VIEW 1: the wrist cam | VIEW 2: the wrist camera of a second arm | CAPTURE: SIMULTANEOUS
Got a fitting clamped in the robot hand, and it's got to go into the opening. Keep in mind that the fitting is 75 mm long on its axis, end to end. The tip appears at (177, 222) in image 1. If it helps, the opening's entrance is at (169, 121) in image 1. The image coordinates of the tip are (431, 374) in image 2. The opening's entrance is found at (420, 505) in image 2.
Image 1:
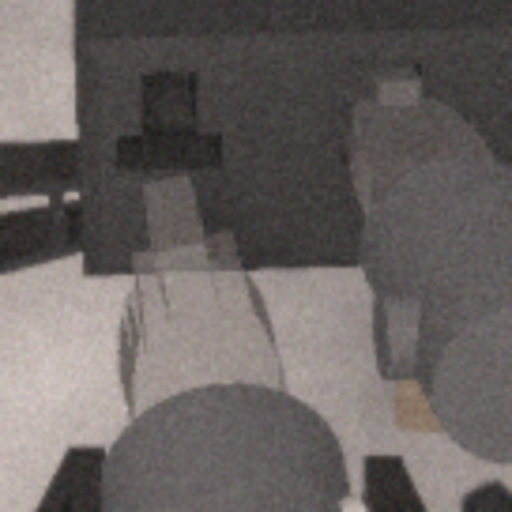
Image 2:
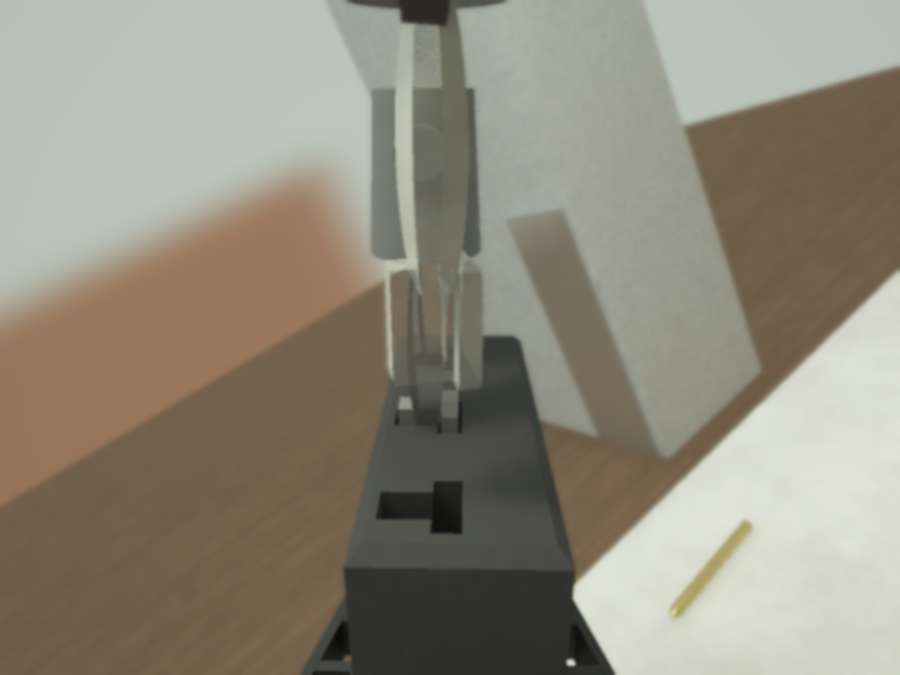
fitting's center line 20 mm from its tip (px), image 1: (193, 315)
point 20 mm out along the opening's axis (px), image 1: (181, 192)
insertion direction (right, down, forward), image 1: [-0.07, -0.26, 0.96]
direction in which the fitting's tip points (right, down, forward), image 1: [-0.07, -0.27, 0.96]
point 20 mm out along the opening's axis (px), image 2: (417, 392)
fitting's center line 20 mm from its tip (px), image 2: (430, 236)
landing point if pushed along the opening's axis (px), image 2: (433, 508)
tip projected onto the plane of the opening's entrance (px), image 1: (163, 137)
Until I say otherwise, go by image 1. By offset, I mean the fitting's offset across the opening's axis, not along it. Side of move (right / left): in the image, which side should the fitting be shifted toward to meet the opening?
Right
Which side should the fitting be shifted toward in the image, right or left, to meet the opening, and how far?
Right, 1 mm
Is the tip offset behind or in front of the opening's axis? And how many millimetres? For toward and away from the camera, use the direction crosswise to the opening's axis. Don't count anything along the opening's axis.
2 mm behind
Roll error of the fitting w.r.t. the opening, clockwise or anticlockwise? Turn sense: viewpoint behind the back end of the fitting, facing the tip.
anticlockwise
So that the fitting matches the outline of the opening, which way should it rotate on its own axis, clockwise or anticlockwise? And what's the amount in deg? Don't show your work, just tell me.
13 deg clockwise
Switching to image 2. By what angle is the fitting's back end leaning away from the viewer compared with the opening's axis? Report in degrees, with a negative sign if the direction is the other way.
0
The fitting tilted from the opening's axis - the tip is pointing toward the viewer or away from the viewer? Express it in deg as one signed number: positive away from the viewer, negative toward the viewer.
0
